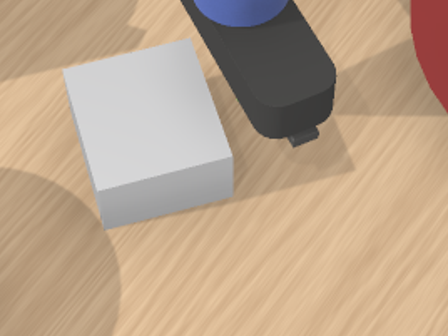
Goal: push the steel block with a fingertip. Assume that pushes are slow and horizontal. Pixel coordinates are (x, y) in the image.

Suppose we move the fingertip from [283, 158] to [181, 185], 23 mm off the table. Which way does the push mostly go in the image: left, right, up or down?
left

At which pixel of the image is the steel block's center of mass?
[147, 133]

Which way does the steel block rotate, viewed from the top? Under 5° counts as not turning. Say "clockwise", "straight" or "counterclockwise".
clockwise
